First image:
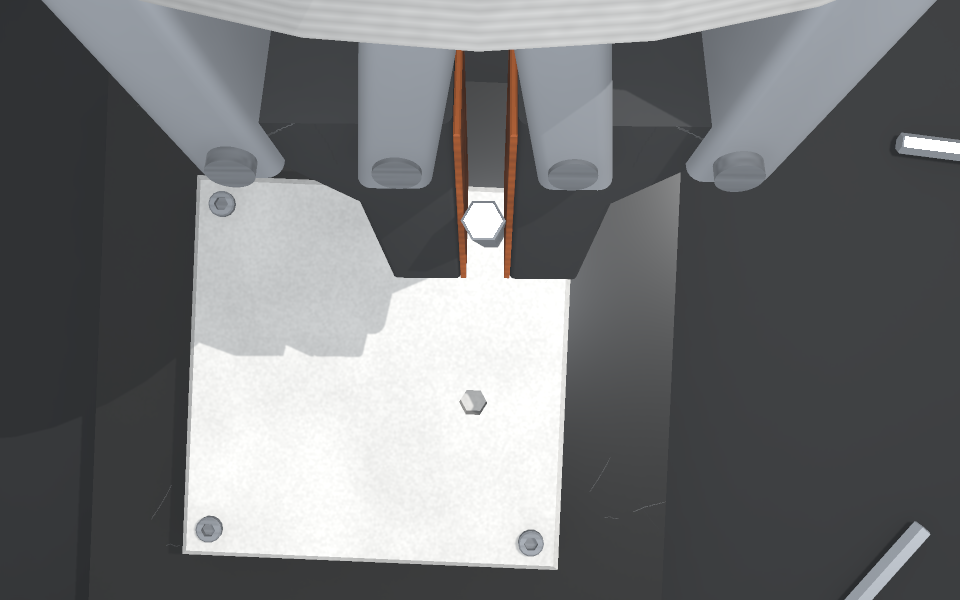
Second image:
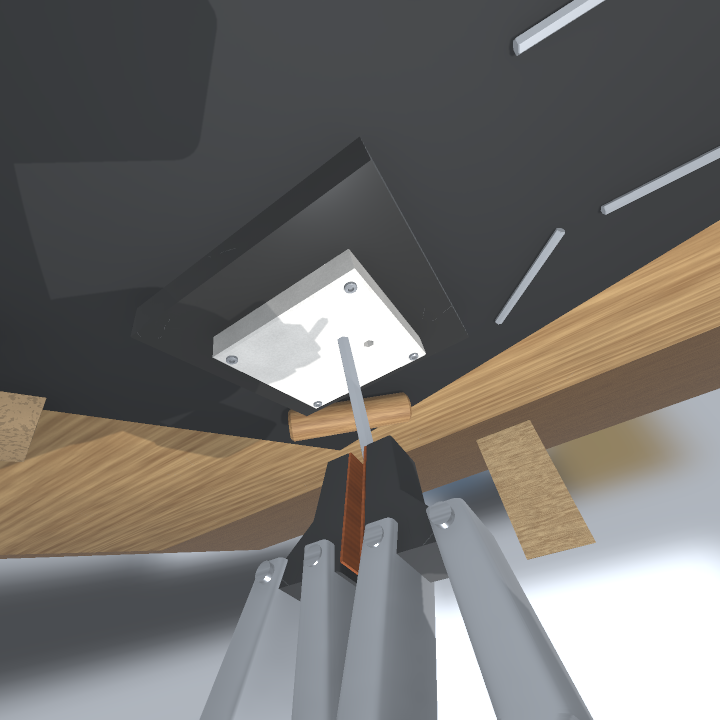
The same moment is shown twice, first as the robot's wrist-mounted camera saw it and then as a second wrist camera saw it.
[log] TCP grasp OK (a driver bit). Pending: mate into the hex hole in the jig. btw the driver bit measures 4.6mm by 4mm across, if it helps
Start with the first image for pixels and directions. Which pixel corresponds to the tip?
(491, 235)
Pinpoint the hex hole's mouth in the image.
(473, 402)
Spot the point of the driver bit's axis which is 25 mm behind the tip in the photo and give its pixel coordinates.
(489, 231)
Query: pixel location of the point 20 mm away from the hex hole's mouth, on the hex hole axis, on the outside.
(471, 418)
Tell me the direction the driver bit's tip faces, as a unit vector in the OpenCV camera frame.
[0.02, -0.04, 1.00]
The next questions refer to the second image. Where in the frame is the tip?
(342, 339)
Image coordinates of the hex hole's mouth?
(368, 343)
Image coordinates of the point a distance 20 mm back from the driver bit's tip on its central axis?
(353, 386)
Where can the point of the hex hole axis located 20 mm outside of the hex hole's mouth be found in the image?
(378, 379)
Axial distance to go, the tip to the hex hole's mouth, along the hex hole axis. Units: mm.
17 mm
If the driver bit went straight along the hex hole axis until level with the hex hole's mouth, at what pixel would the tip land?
(335, 306)
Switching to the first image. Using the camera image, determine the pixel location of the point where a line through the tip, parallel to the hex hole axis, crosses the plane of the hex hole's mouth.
(491, 240)
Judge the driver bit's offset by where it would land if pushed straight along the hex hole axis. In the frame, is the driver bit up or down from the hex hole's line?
It's up from the line in the frame.
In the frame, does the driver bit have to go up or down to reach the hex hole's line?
It has to go down in the frame.
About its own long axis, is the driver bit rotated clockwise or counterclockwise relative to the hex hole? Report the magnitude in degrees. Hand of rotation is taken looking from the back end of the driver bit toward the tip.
1.9° counterclockwise
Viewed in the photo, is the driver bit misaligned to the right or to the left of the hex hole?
Right
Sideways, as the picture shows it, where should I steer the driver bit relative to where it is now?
Further left
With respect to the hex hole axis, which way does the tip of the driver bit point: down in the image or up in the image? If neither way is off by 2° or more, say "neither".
neither
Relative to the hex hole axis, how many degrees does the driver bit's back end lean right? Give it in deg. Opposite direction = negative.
-0.9
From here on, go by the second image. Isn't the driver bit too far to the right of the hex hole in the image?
No
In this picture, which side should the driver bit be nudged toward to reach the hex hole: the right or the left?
It should be nudged toward the right.
